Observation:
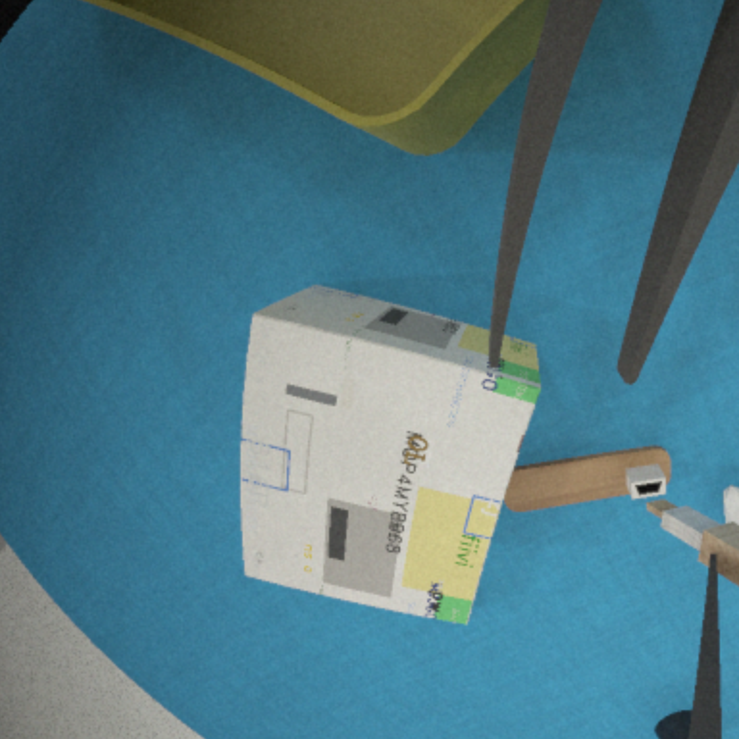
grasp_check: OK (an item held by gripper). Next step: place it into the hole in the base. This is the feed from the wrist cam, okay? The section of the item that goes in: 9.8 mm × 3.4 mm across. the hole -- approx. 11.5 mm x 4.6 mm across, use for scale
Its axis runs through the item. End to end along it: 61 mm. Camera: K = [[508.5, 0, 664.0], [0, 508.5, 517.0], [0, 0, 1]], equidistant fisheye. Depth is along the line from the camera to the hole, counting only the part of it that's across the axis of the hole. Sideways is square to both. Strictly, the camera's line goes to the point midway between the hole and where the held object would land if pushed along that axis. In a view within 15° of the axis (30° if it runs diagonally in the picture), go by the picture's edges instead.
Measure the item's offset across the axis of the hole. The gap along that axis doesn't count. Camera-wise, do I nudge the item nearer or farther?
farther
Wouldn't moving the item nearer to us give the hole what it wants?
No
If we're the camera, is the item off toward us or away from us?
toward us
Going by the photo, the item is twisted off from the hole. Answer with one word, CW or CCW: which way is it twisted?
CW
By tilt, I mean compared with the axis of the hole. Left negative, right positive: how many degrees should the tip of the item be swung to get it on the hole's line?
25°
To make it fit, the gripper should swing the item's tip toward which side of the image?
Right
